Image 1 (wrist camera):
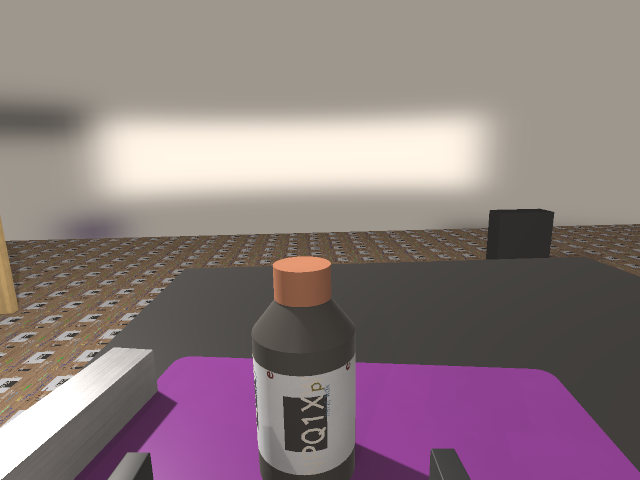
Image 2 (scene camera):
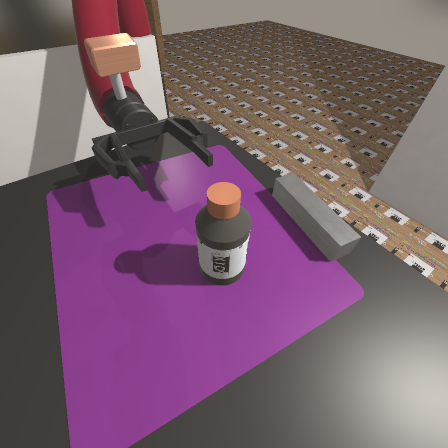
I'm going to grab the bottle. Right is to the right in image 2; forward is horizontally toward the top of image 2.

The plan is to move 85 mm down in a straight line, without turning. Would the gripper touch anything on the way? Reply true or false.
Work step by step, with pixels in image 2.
Path of the gripper's tip: [178, 172] to [186, 222]
Height above the table: 75 mm to -10 mm
After 48 mm, the body of the gripper hits the table at [146, 167].
Answer: true
